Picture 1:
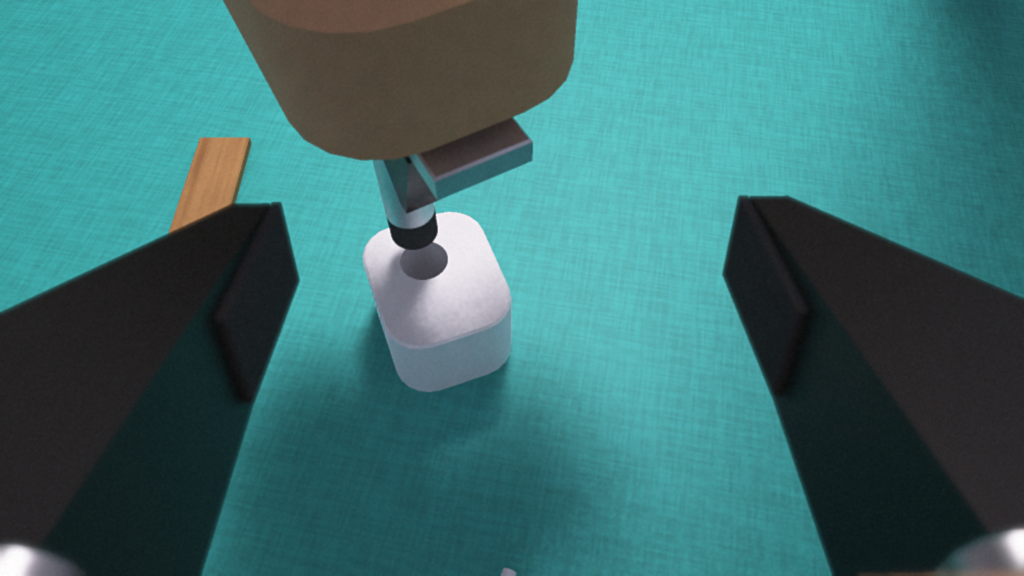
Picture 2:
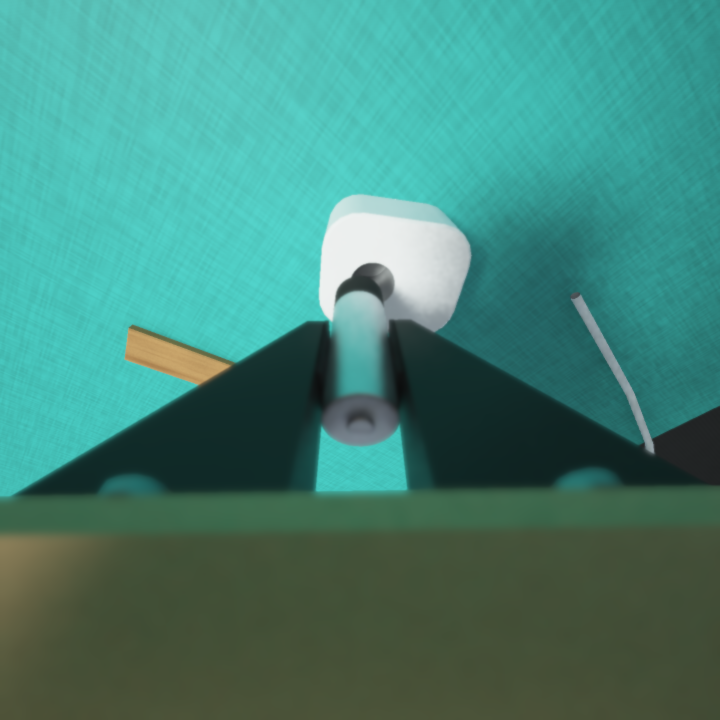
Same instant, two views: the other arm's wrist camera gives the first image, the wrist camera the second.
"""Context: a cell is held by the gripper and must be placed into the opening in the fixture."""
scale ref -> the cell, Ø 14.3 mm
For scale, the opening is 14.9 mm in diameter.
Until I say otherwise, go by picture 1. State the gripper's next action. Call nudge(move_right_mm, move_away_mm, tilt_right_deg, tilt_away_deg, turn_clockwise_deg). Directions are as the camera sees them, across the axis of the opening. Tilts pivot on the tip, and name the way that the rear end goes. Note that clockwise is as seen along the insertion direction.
nudge(1.3, -4.2, 1, 0, 0)

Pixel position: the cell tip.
(414, 231)

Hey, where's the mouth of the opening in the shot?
(424, 260)

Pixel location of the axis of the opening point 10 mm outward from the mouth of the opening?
(420, 240)

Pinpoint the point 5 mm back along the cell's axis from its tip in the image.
(412, 221)

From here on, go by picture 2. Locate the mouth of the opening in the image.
(372, 284)

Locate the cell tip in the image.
(358, 297)

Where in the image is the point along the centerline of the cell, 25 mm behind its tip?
(359, 344)

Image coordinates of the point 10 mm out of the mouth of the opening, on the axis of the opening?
(373, 298)

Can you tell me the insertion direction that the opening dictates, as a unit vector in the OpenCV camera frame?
[-0.01, -0.60, 0.80]

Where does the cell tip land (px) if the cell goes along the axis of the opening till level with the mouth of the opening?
(358, 285)

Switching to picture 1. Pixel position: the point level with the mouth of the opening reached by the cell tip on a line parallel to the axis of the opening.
(417, 250)

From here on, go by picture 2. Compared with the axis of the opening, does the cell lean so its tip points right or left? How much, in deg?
0.1° right
